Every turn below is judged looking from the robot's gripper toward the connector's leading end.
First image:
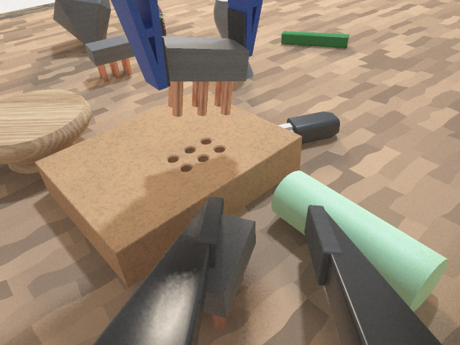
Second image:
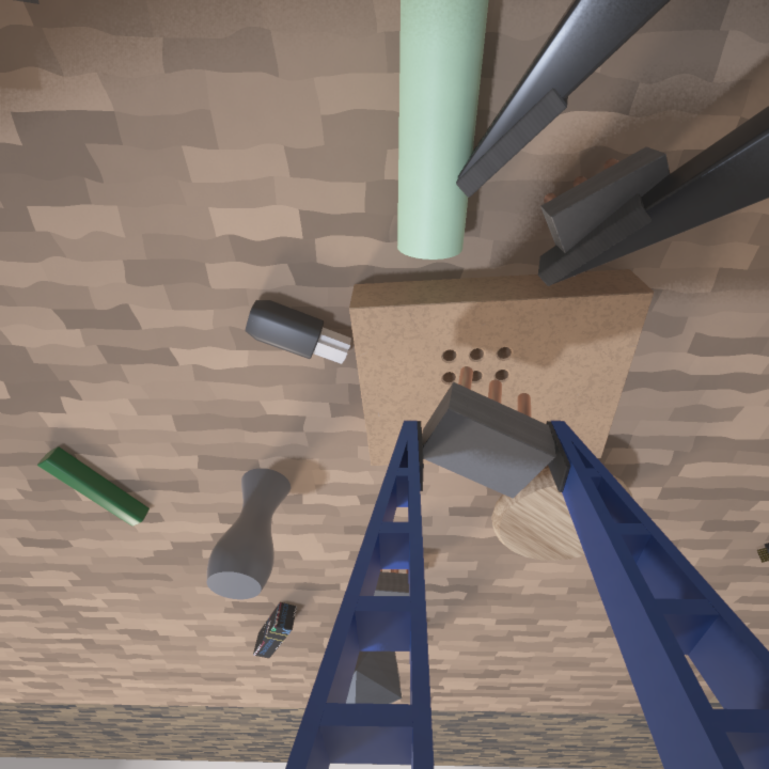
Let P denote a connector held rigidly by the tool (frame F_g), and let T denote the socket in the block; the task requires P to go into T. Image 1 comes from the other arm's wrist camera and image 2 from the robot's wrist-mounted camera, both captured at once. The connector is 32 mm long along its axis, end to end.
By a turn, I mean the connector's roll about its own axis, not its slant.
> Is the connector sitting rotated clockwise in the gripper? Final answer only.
Yes
